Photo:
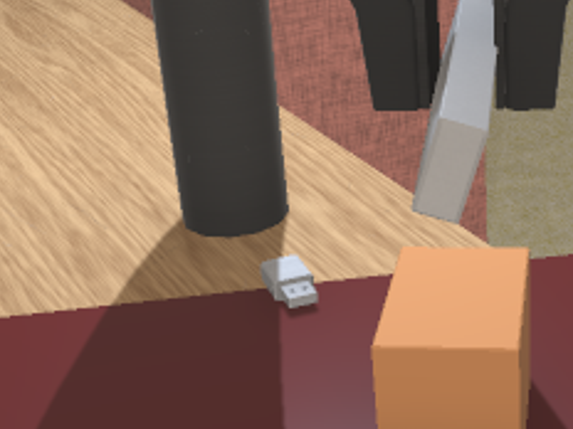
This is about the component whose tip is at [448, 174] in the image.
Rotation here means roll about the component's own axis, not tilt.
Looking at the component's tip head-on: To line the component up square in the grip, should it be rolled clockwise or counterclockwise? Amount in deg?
Counterclockwise, 18°
